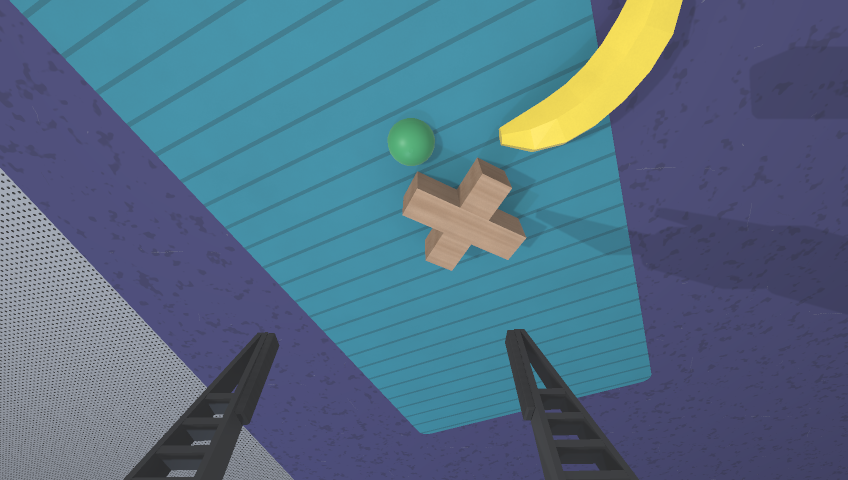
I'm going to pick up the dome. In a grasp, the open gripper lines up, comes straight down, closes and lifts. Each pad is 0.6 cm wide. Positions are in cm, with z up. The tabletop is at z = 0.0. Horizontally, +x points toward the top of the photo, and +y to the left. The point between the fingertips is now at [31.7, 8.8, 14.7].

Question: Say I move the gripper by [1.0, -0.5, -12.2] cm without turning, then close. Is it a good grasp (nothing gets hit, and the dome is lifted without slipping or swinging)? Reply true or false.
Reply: false

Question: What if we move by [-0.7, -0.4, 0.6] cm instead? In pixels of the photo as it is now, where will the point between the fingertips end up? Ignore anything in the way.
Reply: [403, 366]

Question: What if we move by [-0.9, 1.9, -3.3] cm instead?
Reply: [352, 288]

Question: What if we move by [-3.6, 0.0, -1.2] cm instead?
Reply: [398, 371]

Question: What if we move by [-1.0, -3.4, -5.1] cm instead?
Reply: [473, 261]
